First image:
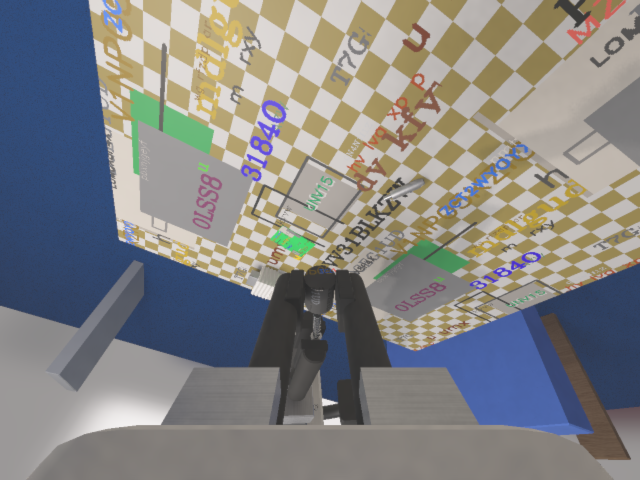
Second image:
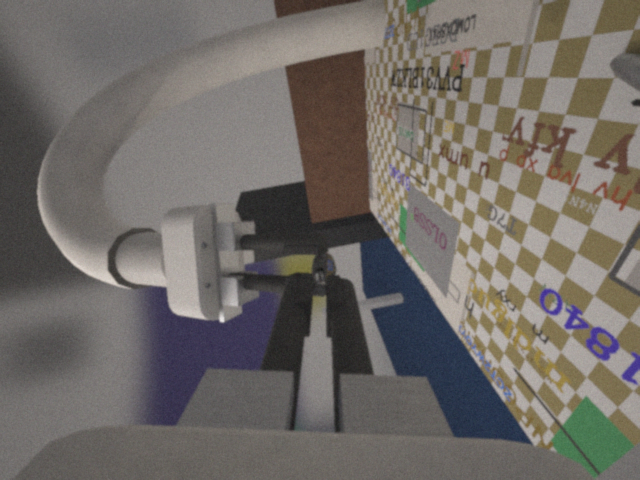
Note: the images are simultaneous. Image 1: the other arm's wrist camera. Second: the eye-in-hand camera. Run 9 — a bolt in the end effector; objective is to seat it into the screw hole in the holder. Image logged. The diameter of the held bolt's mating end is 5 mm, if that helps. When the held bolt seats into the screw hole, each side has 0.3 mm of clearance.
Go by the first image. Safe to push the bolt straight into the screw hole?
Yes. It's lined up and straight, so push it straight in.
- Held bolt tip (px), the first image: (317, 314)
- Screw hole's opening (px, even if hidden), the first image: (317, 305)
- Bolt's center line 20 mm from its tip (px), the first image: (316, 330)
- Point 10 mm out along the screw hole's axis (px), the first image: (317, 314)
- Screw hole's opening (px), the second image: (320, 271)
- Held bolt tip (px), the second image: (320, 275)
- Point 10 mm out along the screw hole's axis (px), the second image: (320, 275)
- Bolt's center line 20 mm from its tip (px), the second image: (319, 283)
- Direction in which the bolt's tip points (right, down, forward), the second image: [0.01, -0.12, 0.99]
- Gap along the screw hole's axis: 10.2 mm
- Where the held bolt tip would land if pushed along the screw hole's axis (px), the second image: (320, 271)
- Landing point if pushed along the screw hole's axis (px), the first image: (317, 305)

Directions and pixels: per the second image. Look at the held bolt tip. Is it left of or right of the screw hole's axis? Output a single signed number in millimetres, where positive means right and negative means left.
0.1
